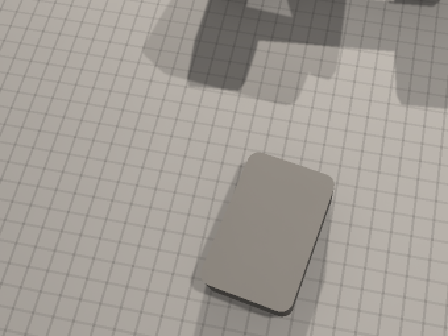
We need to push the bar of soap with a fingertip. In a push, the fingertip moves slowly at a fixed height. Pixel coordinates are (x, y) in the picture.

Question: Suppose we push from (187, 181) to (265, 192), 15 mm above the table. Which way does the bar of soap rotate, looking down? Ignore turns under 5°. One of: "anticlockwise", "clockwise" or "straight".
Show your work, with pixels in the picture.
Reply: In the picture, it goes mostly right.
The center of mass is at (270, 233).
The push's line passes above the center of mass.
Pushing right, above the center of mass, turns it clockwise.
Answer: clockwise
